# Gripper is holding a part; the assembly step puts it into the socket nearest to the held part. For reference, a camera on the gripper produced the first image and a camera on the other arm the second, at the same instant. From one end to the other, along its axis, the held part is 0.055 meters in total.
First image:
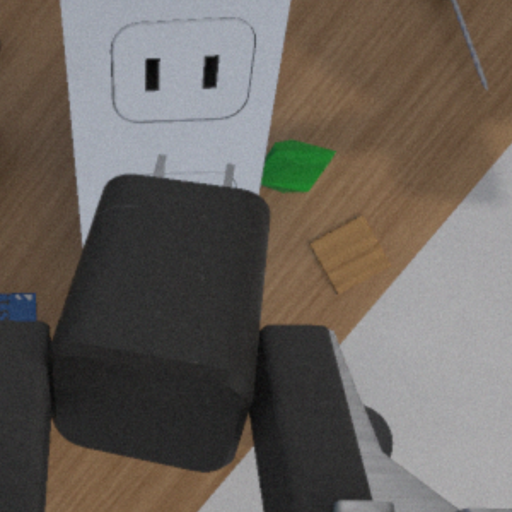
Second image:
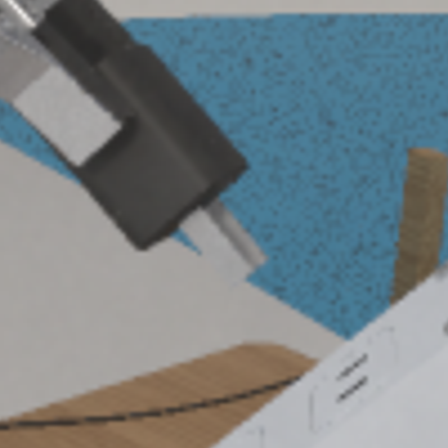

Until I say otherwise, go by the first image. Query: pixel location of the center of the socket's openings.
(181, 73)
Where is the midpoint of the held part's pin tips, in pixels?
(194, 171)
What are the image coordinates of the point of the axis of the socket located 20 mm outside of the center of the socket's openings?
(187, 127)
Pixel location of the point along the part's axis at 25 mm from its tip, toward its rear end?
(174, 265)
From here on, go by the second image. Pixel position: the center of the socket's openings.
(352, 378)
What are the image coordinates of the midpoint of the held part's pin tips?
(250, 273)
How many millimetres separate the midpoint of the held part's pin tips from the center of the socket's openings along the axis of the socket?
33.0 mm
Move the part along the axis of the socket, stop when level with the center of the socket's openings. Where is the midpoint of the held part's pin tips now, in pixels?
(349, 381)
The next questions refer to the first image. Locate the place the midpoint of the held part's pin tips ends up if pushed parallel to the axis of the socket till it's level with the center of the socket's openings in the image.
(183, 77)
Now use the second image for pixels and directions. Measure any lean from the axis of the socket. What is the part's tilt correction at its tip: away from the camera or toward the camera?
The tip needs 11° away from the camera.
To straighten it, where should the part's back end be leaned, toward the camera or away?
It should be leaned toward the camera.
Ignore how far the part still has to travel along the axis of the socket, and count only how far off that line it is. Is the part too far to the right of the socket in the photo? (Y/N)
N
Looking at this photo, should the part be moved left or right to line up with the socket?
It should be moved right.
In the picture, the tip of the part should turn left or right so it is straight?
right
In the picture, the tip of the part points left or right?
left
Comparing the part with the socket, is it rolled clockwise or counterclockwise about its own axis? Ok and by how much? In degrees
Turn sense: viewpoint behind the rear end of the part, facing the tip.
Clockwise, 3 degrees
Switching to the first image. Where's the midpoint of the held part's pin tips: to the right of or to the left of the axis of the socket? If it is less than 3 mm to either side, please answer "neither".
neither
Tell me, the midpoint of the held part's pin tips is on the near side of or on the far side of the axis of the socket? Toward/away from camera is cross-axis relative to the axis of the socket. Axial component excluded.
Far side
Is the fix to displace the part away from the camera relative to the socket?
No
